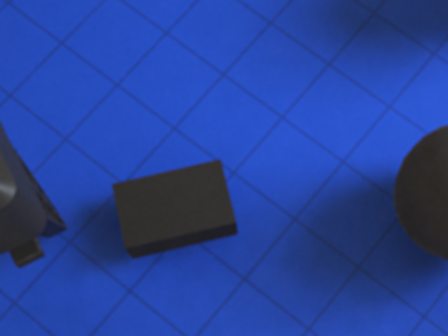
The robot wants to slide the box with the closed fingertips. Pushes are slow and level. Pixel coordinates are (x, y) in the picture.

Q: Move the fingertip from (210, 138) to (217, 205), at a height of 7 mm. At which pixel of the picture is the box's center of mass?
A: (176, 209)

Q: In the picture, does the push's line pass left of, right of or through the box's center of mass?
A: Right of it

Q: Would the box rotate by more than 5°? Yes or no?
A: Yes
